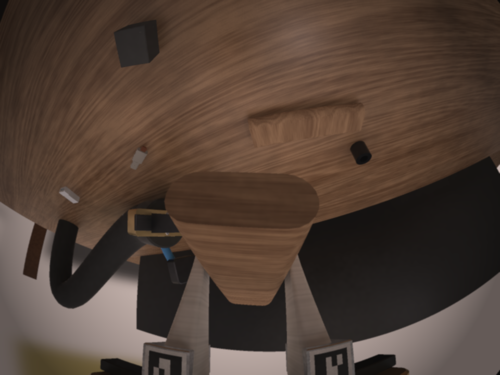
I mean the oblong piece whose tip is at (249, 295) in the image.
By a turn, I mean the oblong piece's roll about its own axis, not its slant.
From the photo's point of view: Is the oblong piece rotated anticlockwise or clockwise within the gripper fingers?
clockwise
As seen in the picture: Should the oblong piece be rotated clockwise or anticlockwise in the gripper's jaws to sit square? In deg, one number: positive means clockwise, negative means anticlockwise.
-5
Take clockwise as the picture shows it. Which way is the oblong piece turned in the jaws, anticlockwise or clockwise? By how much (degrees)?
5° clockwise
